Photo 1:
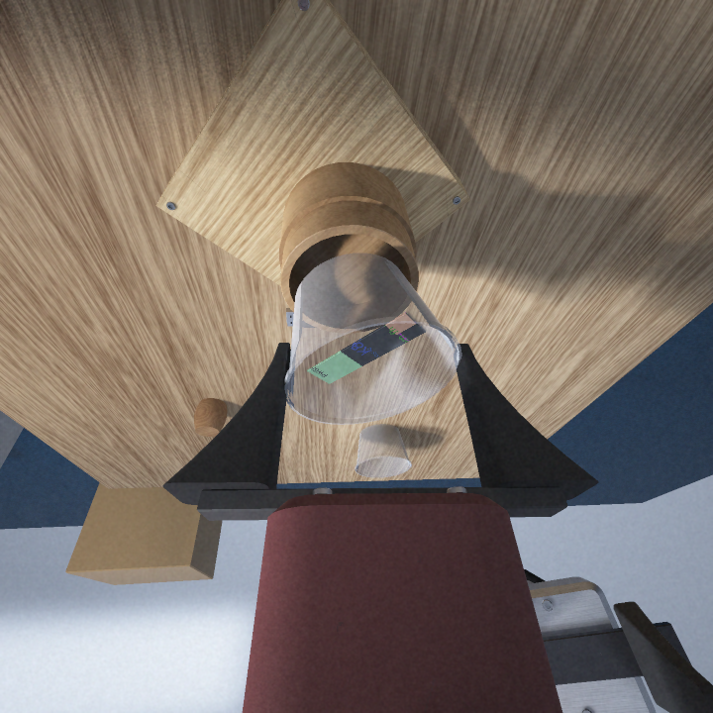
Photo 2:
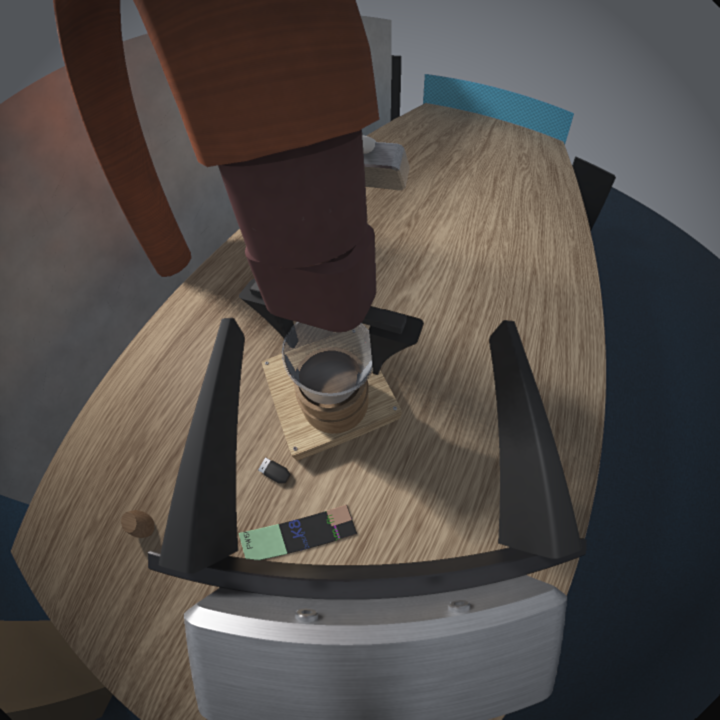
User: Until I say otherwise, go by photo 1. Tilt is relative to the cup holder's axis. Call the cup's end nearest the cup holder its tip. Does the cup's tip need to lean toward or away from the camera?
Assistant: It needs to lean away from the camera.
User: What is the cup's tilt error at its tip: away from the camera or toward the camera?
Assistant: The tip is off by 2.4° toward the camera.
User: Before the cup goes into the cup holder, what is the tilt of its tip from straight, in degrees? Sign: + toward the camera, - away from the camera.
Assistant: +2.4°
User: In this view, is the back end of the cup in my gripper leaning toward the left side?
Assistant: No
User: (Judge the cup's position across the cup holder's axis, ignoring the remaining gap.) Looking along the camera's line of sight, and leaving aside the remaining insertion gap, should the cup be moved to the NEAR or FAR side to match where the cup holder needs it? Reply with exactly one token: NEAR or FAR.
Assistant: NEAR
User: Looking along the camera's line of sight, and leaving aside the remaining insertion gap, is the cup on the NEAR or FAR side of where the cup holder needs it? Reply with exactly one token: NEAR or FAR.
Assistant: FAR
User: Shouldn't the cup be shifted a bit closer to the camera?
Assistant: Yes
